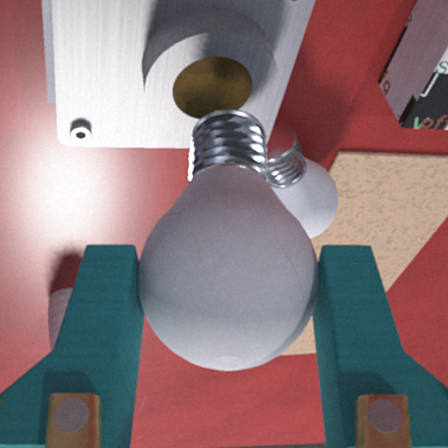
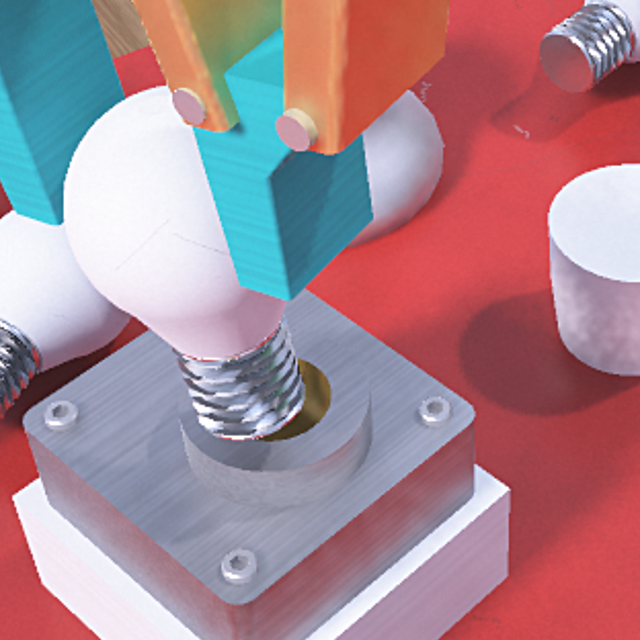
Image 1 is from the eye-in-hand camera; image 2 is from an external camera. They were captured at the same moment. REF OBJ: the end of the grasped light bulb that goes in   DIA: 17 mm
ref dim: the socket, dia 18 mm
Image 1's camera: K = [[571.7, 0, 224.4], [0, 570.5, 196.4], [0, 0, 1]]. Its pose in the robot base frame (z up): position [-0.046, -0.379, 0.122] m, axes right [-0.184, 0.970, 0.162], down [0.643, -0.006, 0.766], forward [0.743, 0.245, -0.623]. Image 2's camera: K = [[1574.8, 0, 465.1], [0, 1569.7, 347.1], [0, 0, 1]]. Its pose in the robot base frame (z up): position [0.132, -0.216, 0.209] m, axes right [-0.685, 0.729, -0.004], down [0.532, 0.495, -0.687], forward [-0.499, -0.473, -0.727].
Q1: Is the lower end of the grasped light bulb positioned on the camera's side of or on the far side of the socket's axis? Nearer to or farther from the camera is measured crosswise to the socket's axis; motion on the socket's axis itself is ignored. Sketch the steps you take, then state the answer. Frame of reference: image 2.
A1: Image 2: leading end at [252, 404], socket at [274, 397]
Image 1: leading end at [228, 135], socket at [212, 89]
Let g be the gap along the axis, d the offset away from image 2's camera, and s the offset to the right in image 2
s ≈ -3.4 mm
In image 2 it looks -0.6 mm out along the axis: 0.67 g + 0.74 d + 0.01 s = -0.6
In image 1 it looks 10.5 mm out along the axis: 0.65 g - 0.62 d - 0.43 s = 10.5
Solving: g = 7.1 mm, d = -7.2 mm
Answer: camera's side

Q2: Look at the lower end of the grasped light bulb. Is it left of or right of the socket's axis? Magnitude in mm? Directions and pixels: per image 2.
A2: left, 3.4 mm

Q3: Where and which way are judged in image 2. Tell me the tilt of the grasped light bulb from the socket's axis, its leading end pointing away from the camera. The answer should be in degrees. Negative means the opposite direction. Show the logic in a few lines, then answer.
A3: Leading end at [252, 404]
50 mm back along its center line: [163, 127]
If it were straight, that would be at [212, 145]
The difference has a component of 28.5 px away from the camera
At about 4.85 px/mm, that's 28.5 / 4.85 = 5.9 mm
Its tail end leans asin(5.9 / 50) = 7° that way, so its leading end points towards the camera
Answer: -7
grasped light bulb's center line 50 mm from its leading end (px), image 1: [228, 342]
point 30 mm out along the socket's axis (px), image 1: [236, 192]
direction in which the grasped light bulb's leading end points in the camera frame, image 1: [0.01, -0.77, 0.63]
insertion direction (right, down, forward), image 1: [-0.16, -0.77, 0.62]
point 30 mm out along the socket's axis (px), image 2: [254, 258]
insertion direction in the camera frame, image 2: [0.00, 0.69, 0.73]
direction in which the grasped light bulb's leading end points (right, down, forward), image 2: [0.14, 0.74, 0.65]
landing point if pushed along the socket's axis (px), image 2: [257, 434]
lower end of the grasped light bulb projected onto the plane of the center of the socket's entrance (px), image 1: [223, 113]
